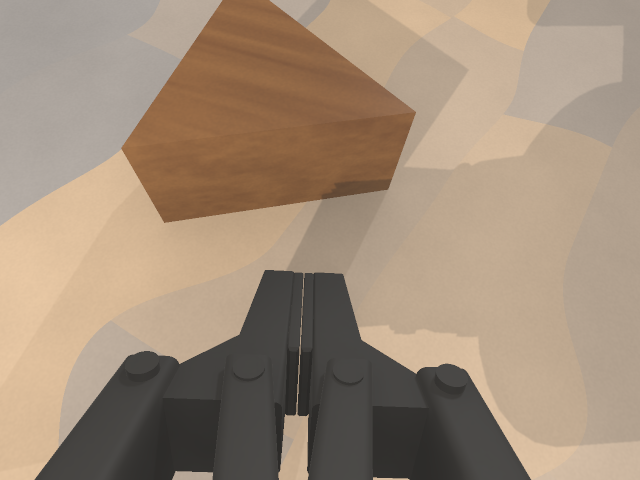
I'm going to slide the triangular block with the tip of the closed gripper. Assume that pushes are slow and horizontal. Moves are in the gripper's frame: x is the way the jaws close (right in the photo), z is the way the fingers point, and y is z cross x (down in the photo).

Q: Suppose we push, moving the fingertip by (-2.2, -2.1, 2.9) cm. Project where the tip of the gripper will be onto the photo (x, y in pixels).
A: (226, 167)

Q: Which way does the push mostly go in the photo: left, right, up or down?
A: up

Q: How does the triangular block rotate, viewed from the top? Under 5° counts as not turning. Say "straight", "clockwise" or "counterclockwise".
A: clockwise
